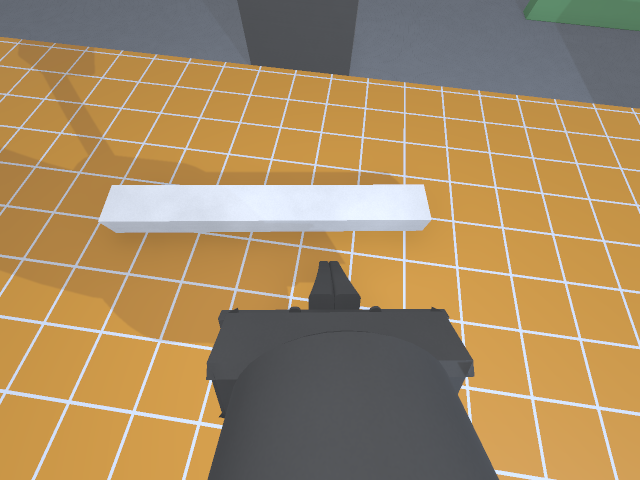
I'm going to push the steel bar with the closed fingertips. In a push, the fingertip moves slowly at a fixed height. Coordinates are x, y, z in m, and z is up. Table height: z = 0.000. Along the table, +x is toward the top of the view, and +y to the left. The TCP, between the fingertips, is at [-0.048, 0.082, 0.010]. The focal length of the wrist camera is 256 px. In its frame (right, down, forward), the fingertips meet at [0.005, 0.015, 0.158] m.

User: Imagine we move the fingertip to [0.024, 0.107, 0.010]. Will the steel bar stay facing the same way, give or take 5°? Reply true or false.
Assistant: false

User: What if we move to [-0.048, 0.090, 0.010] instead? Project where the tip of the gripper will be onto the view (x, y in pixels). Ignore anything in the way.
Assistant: [315, 264]

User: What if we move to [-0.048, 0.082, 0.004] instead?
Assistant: [328, 267]
